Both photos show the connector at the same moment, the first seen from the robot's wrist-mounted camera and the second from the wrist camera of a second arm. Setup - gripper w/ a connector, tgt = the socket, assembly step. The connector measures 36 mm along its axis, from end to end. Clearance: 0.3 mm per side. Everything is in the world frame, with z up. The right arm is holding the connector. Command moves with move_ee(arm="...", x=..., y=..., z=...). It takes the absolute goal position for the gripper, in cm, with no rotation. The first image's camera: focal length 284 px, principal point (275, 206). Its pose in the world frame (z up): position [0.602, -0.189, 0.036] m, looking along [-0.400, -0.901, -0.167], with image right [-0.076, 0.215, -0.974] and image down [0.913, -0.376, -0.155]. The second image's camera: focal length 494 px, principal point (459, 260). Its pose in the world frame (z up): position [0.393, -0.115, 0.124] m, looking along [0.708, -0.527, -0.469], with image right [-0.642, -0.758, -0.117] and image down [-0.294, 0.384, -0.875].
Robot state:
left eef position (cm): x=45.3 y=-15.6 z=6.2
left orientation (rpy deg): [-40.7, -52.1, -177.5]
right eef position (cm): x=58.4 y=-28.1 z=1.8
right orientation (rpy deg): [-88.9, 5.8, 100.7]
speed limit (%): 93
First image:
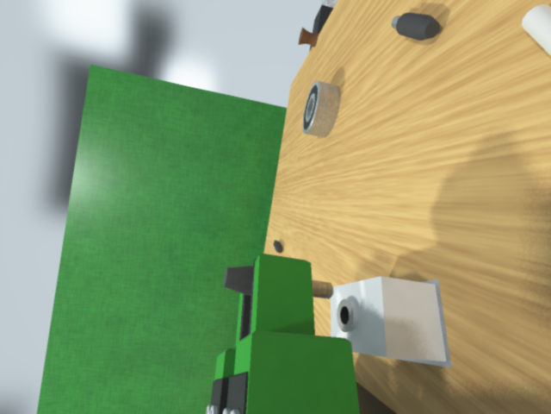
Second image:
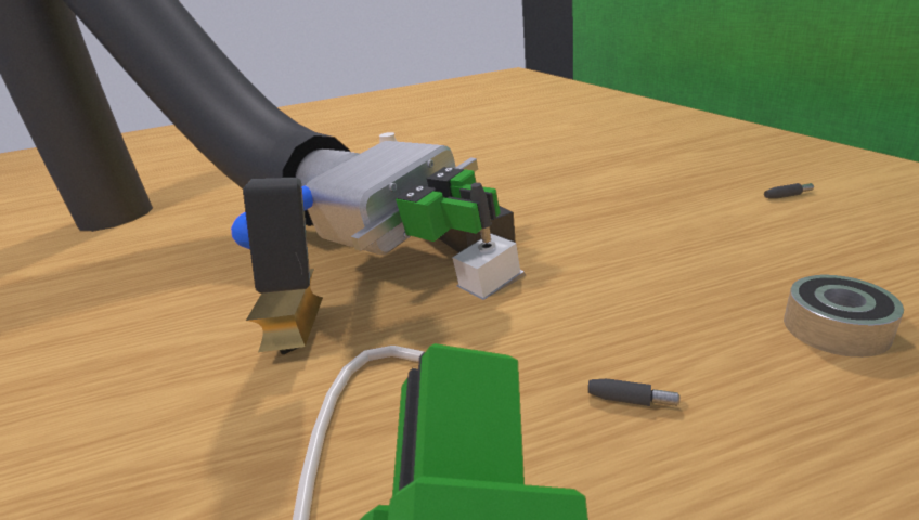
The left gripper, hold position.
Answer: move_ee(arm="left", x=45.3, y=-15.6, z=6.2)
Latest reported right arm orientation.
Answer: [-88.9, 5.8, 100.7]
